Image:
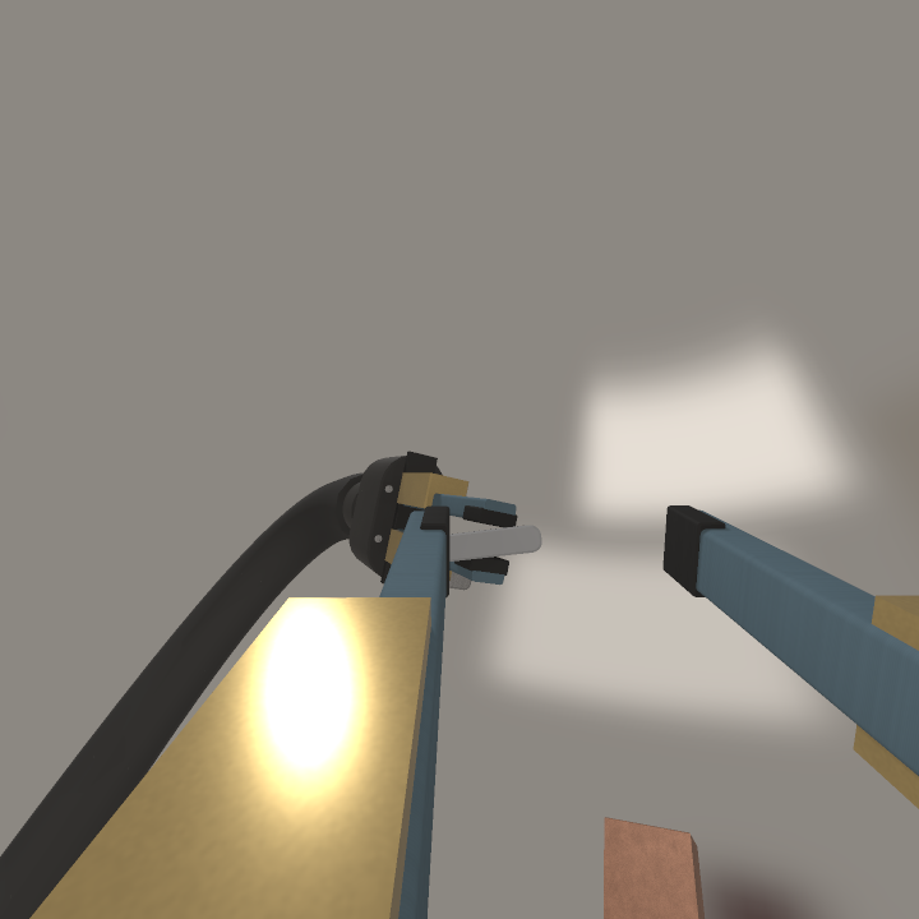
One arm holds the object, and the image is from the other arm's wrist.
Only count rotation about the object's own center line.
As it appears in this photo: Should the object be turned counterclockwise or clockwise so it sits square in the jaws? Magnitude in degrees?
18° clockwise
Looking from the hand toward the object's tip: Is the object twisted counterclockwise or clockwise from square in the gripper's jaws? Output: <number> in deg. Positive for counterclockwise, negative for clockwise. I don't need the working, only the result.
-18
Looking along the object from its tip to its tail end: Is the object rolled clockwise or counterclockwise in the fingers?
Counterclockwise
